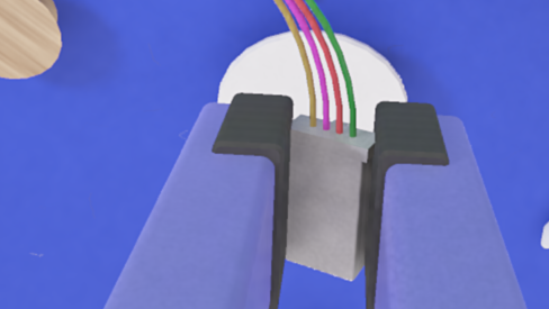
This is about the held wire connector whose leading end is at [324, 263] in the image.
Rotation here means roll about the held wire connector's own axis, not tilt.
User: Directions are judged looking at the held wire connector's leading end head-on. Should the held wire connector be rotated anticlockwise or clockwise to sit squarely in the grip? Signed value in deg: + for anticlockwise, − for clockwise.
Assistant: -23.8
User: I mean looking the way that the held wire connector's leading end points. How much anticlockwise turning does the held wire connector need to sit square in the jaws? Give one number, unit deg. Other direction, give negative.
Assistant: 23.8
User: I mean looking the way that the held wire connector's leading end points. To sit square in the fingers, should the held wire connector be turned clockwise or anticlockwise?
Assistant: Anticlockwise
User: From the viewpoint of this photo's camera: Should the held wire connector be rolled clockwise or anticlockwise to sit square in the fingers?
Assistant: Anticlockwise
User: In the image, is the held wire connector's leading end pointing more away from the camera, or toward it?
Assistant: Away
